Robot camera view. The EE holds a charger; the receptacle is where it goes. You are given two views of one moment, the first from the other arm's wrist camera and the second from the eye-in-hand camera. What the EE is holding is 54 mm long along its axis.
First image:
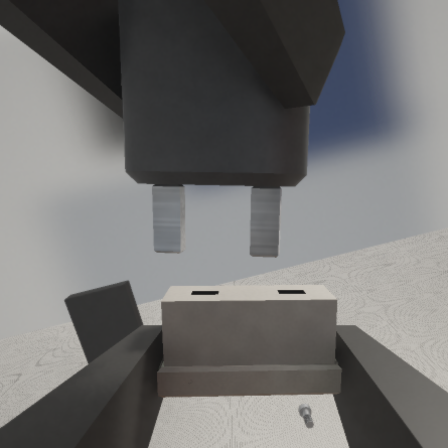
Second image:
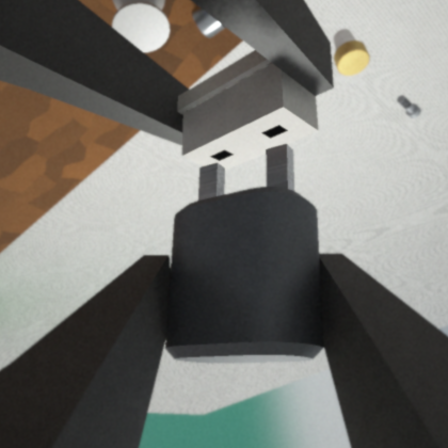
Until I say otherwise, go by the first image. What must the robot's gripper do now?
Roll the charger 10° anticlockwise, as seen from its rear end. Move the charger 7.5 mm to the right and 10.0 mm further from the camera. Then guide it straight in.

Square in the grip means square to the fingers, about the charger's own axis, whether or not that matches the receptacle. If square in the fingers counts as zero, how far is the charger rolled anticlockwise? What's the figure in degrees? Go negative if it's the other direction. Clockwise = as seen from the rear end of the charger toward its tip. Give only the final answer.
31

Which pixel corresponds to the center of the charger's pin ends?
(216, 254)

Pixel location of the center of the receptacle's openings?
(248, 292)

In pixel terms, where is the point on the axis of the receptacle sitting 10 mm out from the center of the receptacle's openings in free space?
(248, 253)

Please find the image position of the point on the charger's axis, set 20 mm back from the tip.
(217, 162)

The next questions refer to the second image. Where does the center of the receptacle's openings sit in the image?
(247, 144)

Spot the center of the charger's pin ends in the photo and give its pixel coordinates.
(244, 157)

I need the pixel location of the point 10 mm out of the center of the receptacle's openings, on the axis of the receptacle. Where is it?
(247, 172)

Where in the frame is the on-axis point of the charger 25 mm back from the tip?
(243, 242)

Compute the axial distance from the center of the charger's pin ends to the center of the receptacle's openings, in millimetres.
11.2

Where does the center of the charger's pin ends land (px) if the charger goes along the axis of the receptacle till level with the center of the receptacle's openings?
(244, 123)

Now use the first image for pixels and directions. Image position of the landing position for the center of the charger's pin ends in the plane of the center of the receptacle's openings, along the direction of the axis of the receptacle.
(217, 302)
